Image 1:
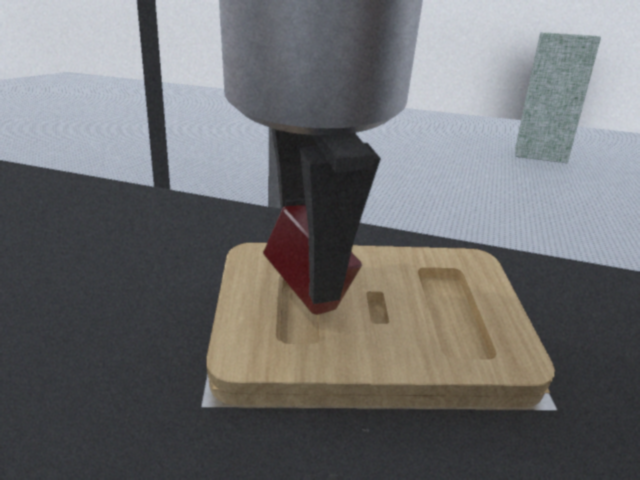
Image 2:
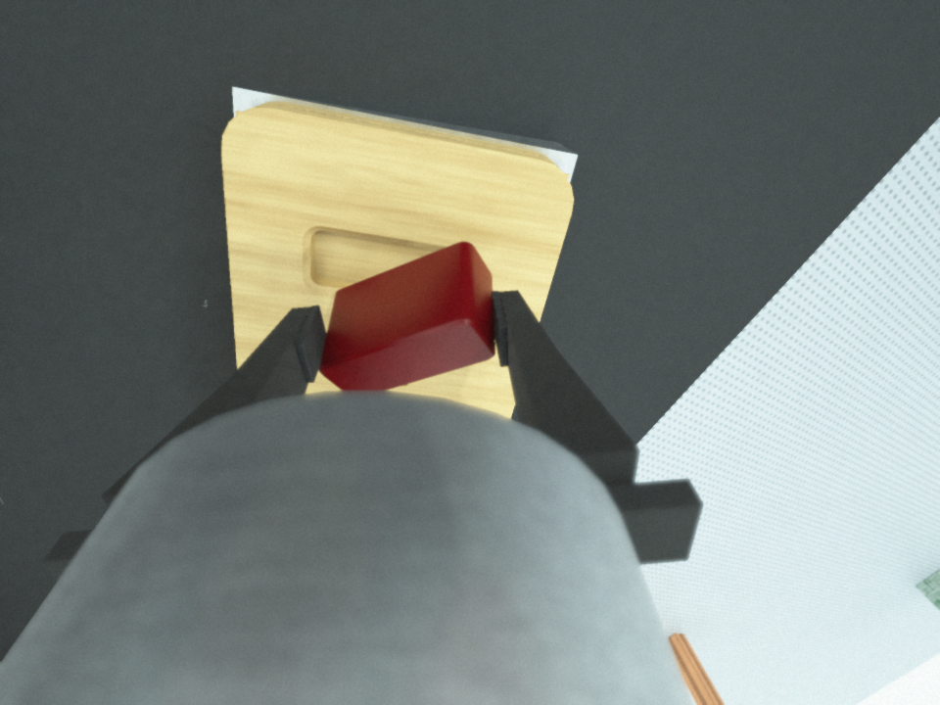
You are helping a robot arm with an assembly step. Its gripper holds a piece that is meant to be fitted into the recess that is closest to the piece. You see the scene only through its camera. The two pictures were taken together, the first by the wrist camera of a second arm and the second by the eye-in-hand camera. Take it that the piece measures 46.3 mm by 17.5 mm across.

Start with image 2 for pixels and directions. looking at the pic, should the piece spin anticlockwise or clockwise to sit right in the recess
clockwise
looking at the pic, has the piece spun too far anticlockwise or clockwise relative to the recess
anticlockwise
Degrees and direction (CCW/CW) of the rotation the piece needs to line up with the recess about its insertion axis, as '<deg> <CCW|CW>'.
38 CW
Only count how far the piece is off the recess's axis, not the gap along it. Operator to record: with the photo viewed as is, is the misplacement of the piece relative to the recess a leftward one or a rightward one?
Rightward
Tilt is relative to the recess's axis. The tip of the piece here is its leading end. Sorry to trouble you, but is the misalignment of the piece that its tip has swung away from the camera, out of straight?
No
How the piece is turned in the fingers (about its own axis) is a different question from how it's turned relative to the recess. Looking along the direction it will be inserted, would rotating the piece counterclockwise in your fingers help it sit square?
No
